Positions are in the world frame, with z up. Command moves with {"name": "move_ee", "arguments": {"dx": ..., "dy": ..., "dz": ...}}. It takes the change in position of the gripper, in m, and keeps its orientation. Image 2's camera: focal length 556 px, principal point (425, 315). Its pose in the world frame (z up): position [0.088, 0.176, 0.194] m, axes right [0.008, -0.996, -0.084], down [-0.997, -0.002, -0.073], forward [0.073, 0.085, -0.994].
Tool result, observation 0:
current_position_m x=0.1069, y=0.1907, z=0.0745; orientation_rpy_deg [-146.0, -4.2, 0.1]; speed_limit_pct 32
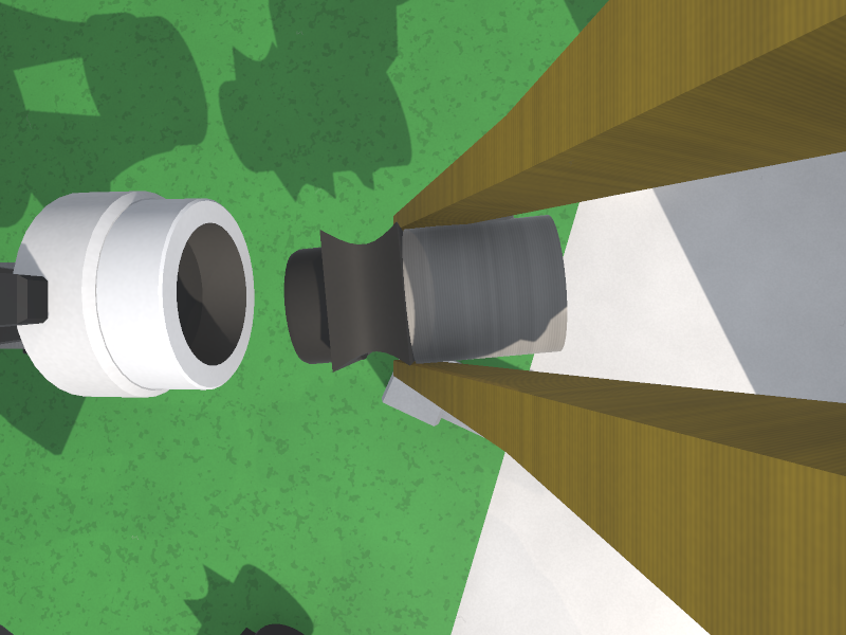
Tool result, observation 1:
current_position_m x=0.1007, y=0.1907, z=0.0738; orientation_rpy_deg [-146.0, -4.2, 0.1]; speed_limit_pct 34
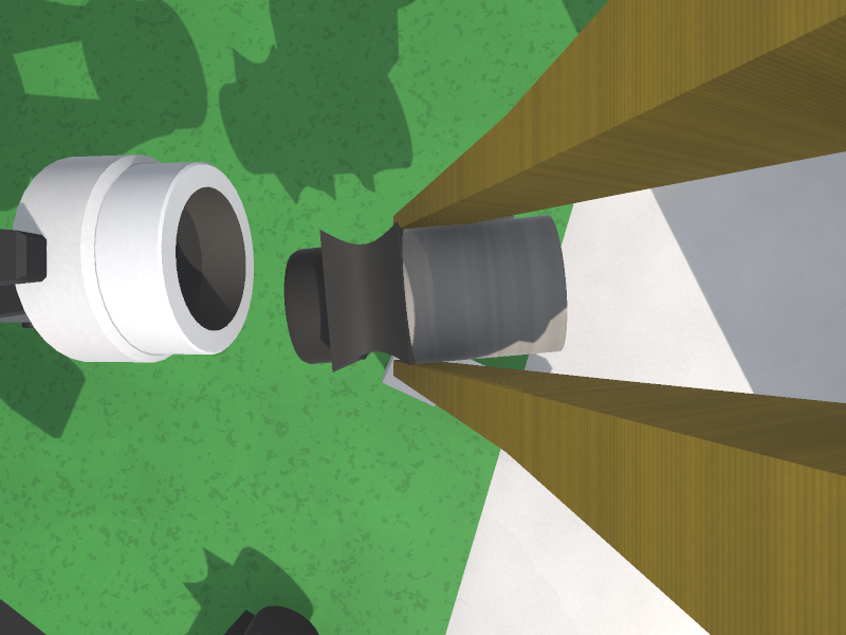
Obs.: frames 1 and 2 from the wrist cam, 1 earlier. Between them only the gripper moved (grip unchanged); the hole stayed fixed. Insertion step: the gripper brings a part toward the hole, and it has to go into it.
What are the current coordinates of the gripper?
x=0.1007, y=0.1907, z=0.0738

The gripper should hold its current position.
{"name": "move_ee", "arguments": {"dx": 0.0000, "dy": 0.0000, "dz": 0.0000}}
